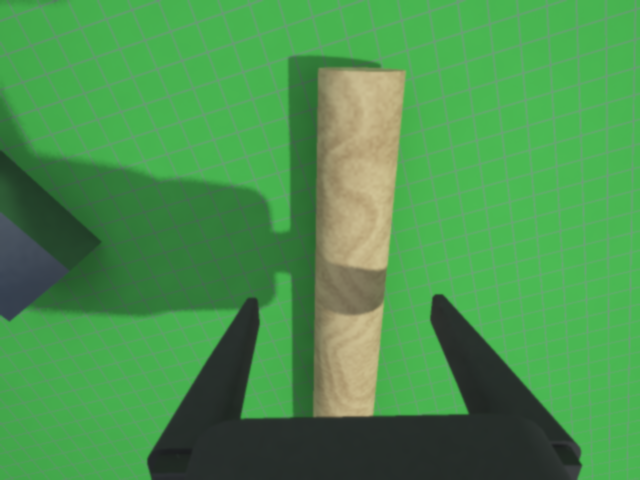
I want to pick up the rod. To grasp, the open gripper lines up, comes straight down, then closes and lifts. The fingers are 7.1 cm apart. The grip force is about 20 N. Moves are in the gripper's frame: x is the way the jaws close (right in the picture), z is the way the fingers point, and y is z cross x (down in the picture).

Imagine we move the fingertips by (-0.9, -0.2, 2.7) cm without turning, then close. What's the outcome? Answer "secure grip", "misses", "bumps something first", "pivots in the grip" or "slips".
secure grip

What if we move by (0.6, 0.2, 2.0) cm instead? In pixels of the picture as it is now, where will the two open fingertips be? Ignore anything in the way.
(278, 288) and (433, 285)

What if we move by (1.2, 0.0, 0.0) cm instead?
(287, 310) and (459, 307)

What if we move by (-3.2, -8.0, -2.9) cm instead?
(103, 125) and (366, 120)
